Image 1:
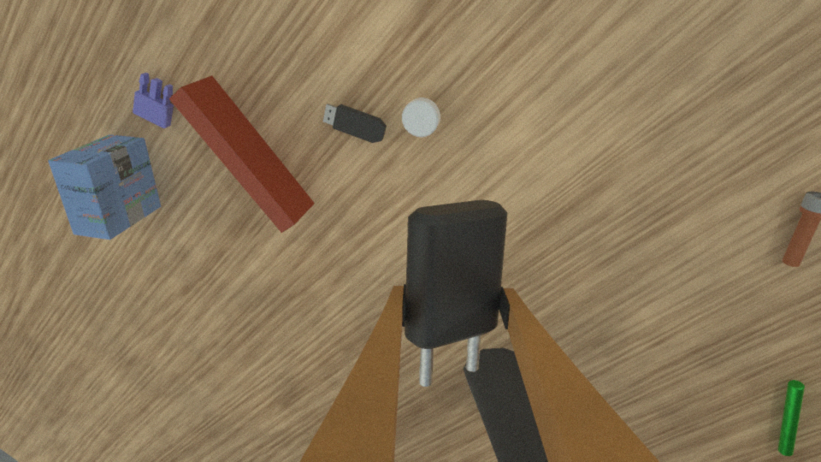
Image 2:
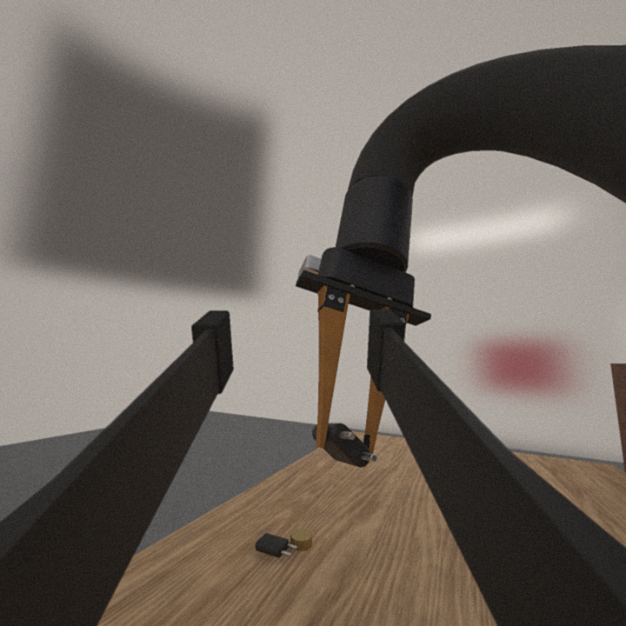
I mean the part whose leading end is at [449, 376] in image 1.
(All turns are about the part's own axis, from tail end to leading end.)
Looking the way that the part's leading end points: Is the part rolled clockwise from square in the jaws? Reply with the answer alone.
No

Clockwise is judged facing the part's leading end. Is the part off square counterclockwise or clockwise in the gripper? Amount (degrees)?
Clockwise, 31°
